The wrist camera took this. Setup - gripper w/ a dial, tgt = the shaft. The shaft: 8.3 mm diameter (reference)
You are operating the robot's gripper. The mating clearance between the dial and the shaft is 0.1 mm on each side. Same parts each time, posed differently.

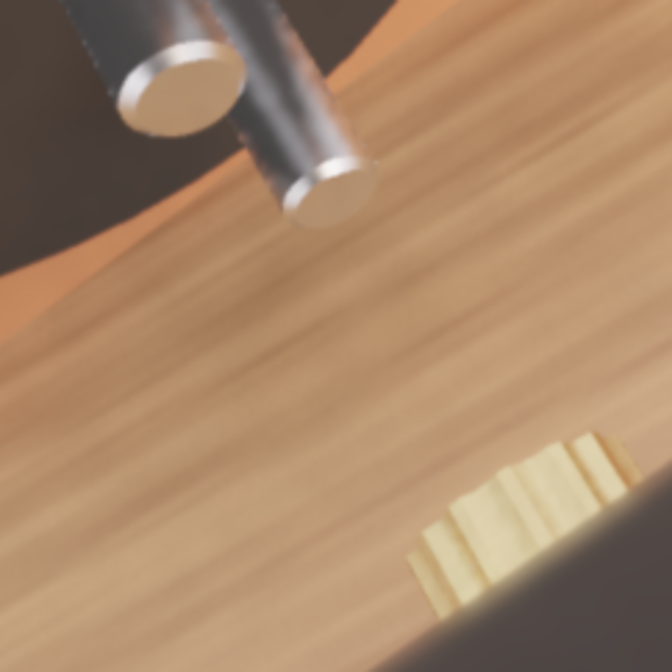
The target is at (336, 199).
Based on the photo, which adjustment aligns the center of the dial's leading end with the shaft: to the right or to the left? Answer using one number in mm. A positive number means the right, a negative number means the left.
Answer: 0.0

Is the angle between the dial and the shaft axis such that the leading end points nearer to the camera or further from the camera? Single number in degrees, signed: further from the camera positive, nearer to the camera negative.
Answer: 0.0

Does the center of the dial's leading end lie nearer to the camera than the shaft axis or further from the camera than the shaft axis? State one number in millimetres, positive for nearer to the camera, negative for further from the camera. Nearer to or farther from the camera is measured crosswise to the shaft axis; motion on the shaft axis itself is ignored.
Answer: 0.0

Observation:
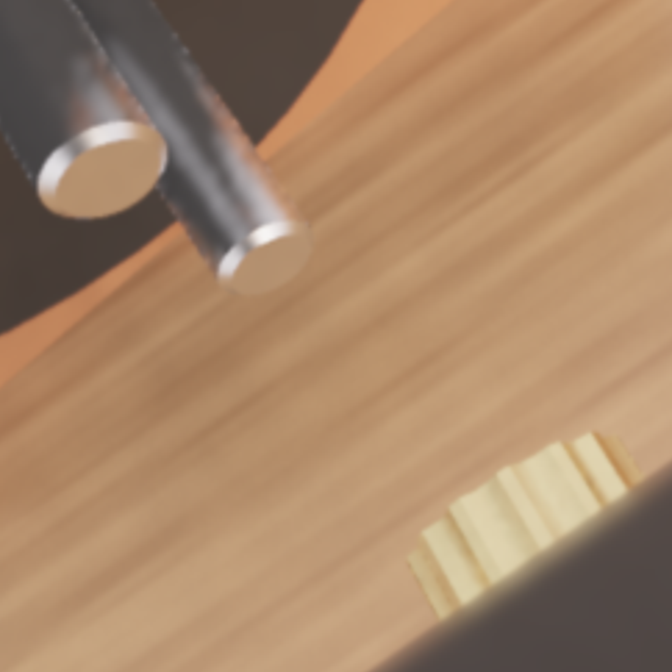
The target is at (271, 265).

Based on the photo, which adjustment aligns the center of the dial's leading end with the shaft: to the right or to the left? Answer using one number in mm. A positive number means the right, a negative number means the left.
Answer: -4.8

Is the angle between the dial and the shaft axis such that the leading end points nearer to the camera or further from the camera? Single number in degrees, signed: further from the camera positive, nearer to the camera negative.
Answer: -1.0

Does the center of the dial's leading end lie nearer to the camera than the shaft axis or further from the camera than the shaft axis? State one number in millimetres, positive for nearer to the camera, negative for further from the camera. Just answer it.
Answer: 1.0

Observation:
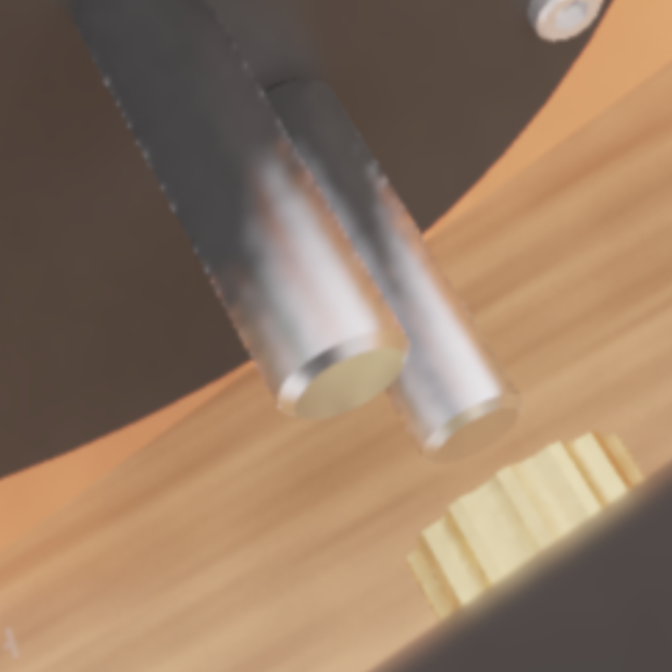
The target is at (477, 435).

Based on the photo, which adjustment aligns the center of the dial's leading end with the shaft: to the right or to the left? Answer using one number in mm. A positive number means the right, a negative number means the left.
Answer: 0.1

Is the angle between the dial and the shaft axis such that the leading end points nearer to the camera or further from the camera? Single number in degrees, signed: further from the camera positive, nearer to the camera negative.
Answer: 0.0

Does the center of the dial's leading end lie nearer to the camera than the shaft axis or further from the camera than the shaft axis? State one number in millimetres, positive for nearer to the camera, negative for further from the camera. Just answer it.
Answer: 0.0

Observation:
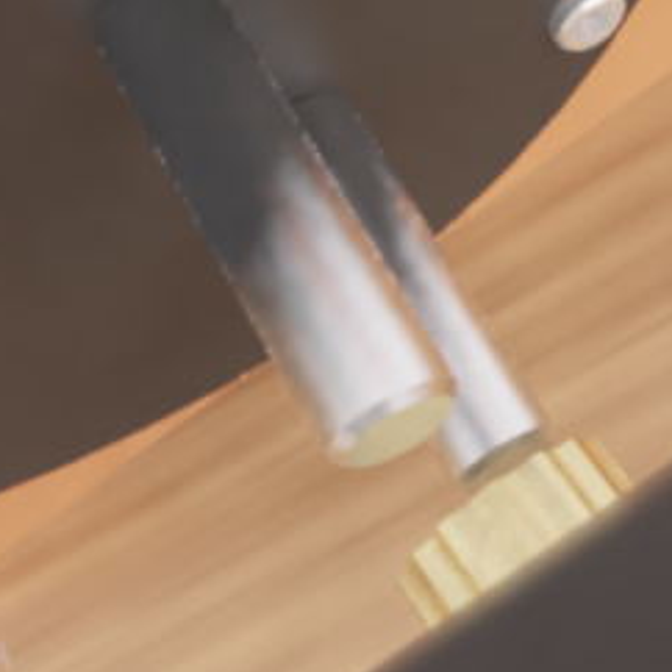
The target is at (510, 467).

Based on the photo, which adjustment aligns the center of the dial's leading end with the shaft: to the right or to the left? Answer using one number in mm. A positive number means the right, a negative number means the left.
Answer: 2.2

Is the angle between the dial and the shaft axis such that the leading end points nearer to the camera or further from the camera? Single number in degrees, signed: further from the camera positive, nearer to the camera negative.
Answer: 1.2

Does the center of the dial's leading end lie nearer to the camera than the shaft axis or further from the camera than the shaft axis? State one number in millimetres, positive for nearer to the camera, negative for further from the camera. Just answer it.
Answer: -0.6

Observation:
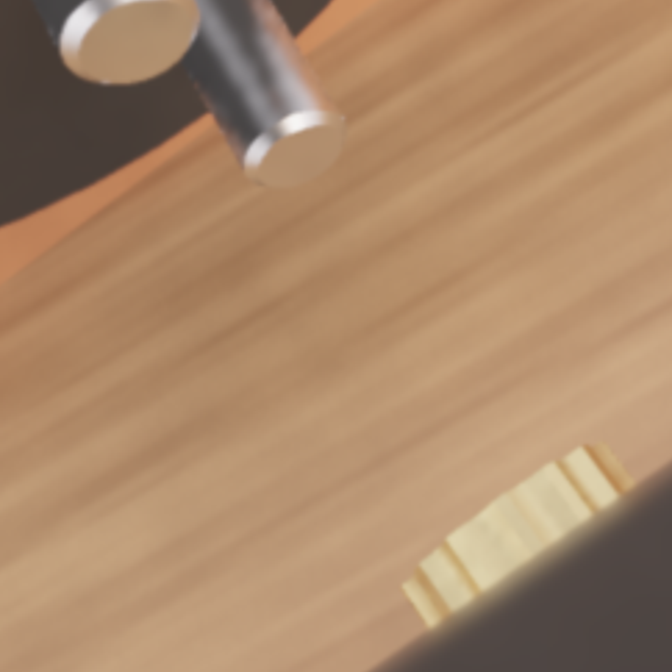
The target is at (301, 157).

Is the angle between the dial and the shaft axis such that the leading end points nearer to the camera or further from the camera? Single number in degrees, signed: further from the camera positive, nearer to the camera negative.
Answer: -5.7

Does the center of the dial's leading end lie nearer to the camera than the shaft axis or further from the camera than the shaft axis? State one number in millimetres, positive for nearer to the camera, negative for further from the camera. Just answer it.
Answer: -4.3

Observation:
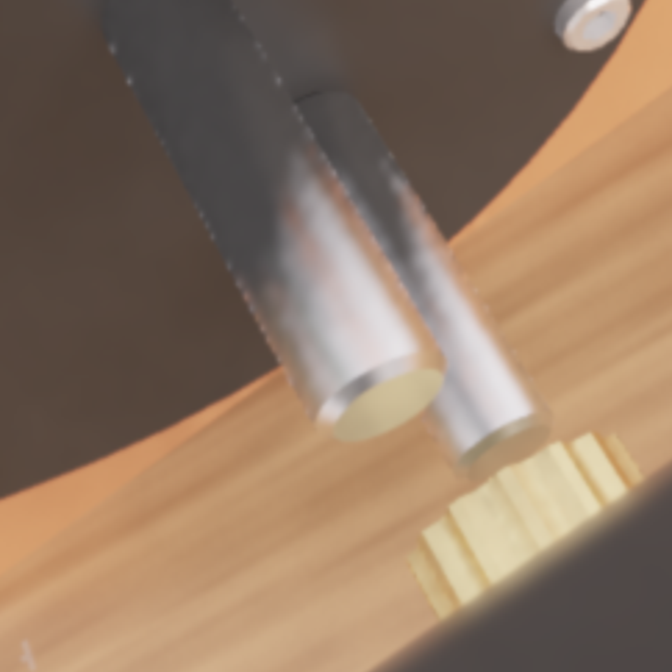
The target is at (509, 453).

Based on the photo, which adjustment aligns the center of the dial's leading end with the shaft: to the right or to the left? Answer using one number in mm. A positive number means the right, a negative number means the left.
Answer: 1.4

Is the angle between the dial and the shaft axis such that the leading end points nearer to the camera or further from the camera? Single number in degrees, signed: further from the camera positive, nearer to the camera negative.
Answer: 0.0

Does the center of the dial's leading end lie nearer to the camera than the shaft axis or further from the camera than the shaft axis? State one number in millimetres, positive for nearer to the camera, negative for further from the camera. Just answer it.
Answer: -0.4

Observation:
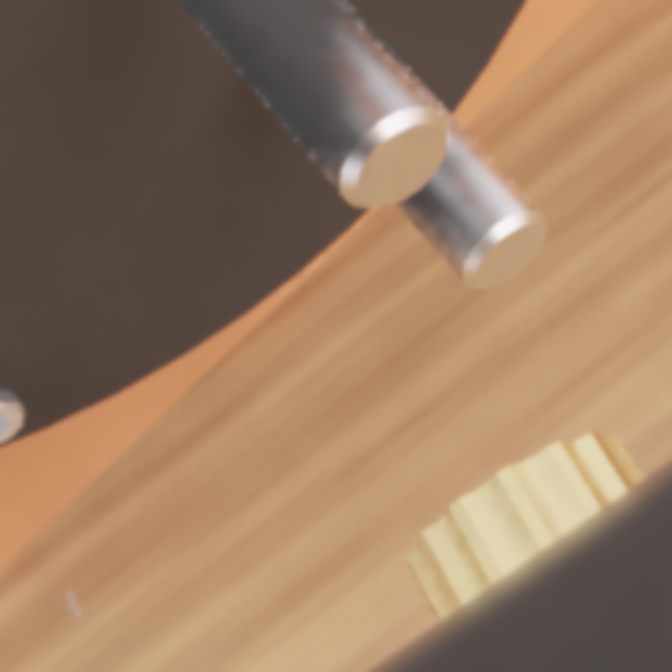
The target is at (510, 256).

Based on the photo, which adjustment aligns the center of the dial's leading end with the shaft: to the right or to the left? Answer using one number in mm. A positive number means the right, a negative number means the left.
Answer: 11.5

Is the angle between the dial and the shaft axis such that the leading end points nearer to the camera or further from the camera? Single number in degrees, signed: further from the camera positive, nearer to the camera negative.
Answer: -1.8

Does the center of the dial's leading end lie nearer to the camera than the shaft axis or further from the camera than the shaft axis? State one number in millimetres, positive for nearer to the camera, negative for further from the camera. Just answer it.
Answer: 3.1

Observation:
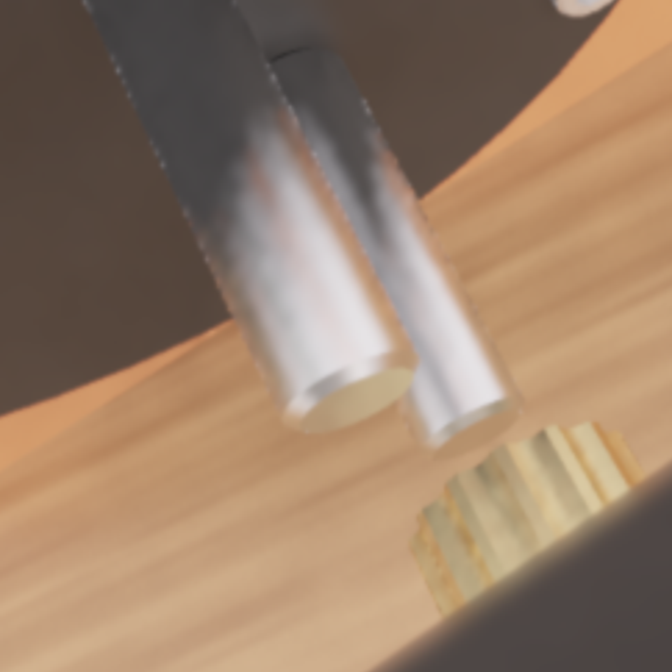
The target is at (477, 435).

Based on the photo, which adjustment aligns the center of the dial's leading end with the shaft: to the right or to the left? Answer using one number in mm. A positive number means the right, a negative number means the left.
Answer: -0.6

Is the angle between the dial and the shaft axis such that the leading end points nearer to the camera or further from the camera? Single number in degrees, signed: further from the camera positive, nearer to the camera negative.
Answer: 14.3

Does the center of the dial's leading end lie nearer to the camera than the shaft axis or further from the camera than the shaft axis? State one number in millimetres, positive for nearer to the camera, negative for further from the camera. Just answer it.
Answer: -3.0
